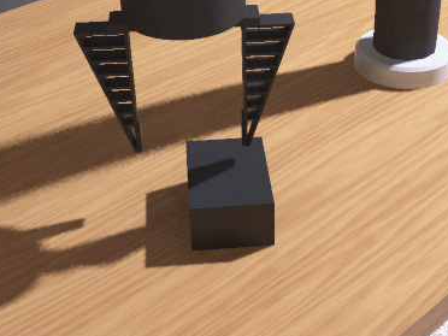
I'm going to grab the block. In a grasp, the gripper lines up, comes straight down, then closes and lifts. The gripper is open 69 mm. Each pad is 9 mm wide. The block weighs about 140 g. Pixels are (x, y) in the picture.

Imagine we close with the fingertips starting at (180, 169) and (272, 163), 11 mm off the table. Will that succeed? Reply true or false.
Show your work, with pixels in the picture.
Way in: clear.
The fingers overlap it by 25 mm from their tips.
Width at the pads: 55 mm
Once gripped, the pads press on it head-on.
Weight: about 140 g
Center of mass: (228, 191), 39 mm horizontally from the middle of where it's gripped
The pads can hold that.
Answer: true
